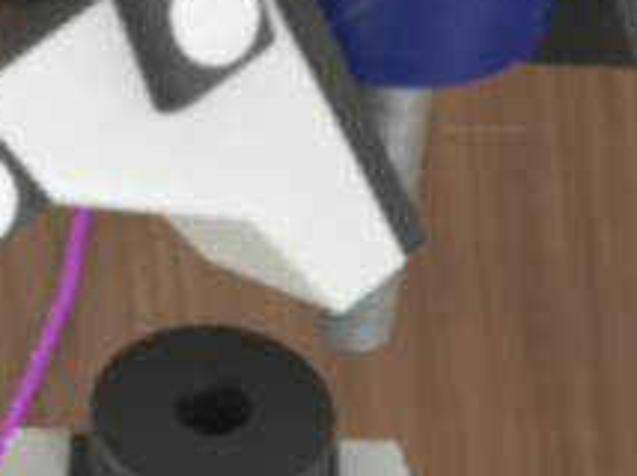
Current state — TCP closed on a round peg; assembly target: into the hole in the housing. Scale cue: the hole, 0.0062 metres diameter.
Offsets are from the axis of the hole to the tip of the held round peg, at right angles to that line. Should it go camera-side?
Yes.

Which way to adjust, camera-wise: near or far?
Near.

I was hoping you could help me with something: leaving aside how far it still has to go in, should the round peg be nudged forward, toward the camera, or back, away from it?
forward

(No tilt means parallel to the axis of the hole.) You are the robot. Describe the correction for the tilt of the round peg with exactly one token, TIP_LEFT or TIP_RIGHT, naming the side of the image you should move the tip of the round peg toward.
TIP_LEFT

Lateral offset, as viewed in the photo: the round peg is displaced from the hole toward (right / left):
Right

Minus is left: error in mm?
10 mm
